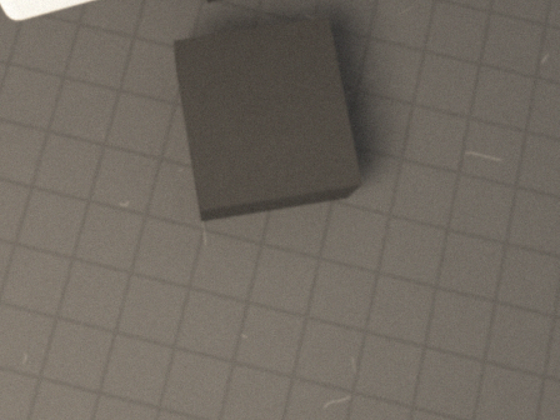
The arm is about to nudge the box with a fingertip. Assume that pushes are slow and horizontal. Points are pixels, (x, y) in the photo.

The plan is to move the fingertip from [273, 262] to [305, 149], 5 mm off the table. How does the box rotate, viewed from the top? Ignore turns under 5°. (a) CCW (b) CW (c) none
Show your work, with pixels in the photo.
In the photo, it goes mostly up.
The center of mass is at [263, 121]. Projected to the push's height, it's at [261, 128].
The push's line passes right of the center of mass.
Pushing up, right of the center of mass, turns it counterclockwise.
Answer: a
